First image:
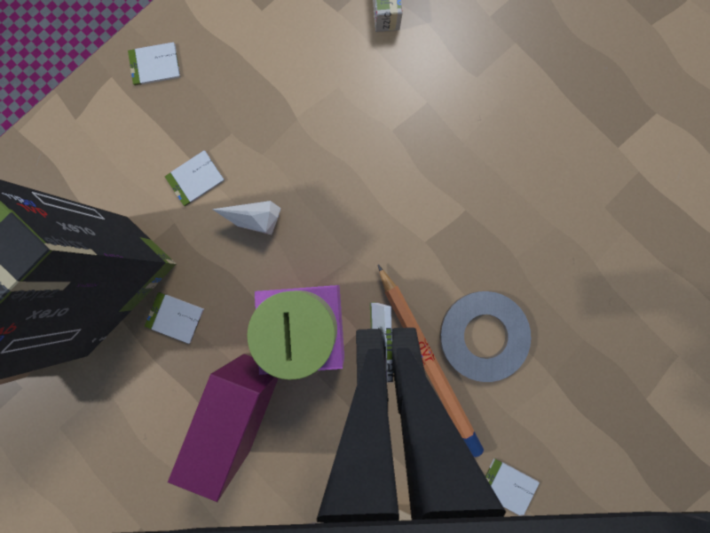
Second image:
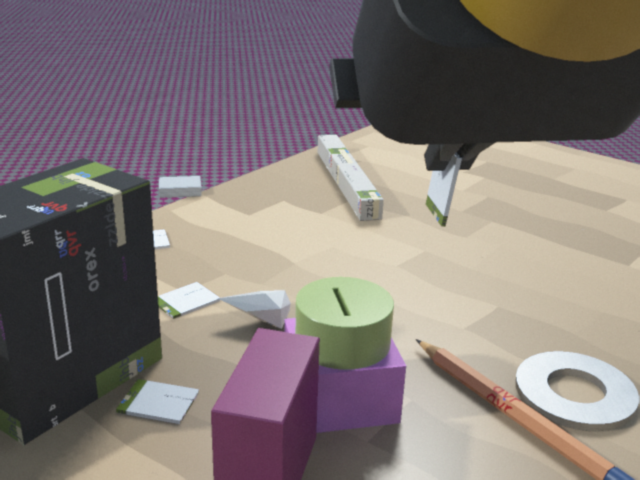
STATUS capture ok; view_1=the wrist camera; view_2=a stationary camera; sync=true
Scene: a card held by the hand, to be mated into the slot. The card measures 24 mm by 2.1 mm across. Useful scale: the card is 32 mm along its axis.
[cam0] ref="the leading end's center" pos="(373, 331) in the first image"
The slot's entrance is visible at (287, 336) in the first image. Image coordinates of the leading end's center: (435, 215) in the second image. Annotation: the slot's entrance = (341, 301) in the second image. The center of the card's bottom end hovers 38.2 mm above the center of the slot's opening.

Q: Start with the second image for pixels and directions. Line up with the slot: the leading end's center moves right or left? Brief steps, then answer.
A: Leading end at (435, 215), slot at (341, 301)
Gap along the axis ≈ 38.2 mm
Pushed straight in, it lands at (427, 289)
Its miss has a component of 84.7 px right
Scale that way ≈ 2.17 px/mm
Offset = 84.7 / 2.17 = 39.0 mm
=> left
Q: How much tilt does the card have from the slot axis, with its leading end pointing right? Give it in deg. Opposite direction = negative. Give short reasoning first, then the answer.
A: Leading end at (435, 215)
20 mm back along its center line: (444, 174)
If it were straight, that would be at (439, 174)
The difference has a component of 5.2 px right
At about 2.3 px/mm, that's 5.2 / 2.3 = 2.3 mm
Its rear end leans asin(2.3 / 20) = 7° that way, so its leading end points left
=> -7
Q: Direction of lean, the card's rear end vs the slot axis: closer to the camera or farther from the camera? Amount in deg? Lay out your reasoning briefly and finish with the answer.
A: Leading end at (435, 215)
20 mm back along its center line: (444, 174)
If it were straight, that would be at (439, 174)
The difference has a component of 0.6 px farther from the camera
At about 0.83 px/mm, that's 0.6 / 0.83 = 0.7 mm
Its rear end leans asin(0.7 / 20) = 2° that way, so its leading end points closer to the camera
=> 2 deg farther
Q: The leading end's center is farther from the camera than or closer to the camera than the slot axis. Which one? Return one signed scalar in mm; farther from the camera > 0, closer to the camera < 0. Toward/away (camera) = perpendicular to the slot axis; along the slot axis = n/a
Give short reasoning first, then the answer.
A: The second image: leading end at (435, 215), slot at (341, 301)
The first image: leading end at (373, 331), slot at (287, 336)
Let g be the gap along the axis, d the offset away from the second image's camera, and s the offset to the right in the second image
s ≈ 39.1 mm
In the second image it looks 40.6 mm out along the axis: 0.86 g + 0.51 d - 0.03 s = 40.6
In the first image it looks -28.3 mm out along the axis: 0.23 g - 0.75 d - 0.61 s = -28.3
Solving: g = 38.1 mm, d = 17.6 mm
=> 17.6
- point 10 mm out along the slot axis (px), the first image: (283, 339)
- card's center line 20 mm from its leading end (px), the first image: (382, 338)
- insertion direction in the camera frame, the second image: [-0.03, 0.90, 0.44]
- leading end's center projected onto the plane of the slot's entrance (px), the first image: (370, 322)
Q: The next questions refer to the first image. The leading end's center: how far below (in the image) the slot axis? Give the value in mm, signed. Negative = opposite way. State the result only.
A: -7.5
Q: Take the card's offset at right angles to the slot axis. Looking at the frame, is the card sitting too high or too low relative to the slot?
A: Too high
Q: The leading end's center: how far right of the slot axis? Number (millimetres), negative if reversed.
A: 42.2
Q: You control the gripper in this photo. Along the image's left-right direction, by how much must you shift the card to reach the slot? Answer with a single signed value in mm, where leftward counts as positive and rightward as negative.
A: +42.2 mm
